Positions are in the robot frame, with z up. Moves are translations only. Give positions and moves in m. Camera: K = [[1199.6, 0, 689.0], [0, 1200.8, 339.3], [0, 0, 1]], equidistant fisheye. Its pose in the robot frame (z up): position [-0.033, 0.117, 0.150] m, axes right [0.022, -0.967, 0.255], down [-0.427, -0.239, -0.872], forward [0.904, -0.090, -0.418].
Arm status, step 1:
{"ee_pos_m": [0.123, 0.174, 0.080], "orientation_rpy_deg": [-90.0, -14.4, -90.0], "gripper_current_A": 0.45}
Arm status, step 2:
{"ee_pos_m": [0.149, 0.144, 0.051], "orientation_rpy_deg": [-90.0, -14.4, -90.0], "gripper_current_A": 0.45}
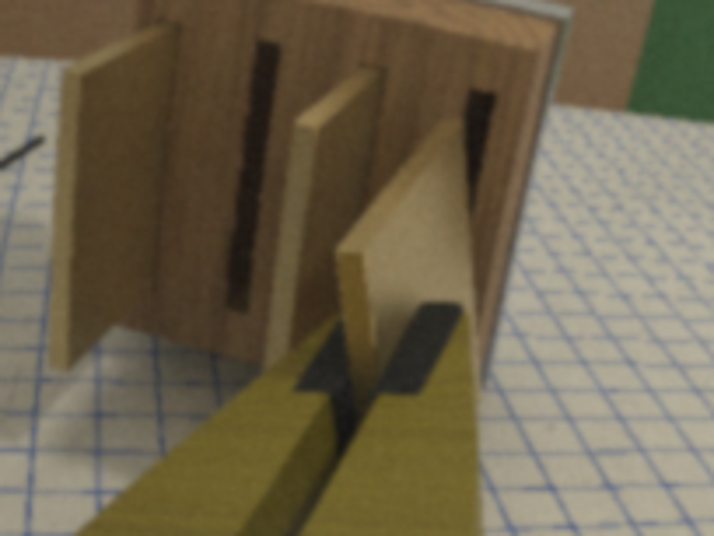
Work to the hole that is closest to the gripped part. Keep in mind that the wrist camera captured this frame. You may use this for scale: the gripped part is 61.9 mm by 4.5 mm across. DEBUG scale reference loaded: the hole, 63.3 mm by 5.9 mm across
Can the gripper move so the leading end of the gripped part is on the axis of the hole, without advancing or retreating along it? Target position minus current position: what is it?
[0.000, 0.004, 0.004]
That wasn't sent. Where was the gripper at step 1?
[0.123, 0.174, 0.080]
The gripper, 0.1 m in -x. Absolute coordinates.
[0.049, 0.144, 0.051]
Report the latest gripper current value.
0.45 A
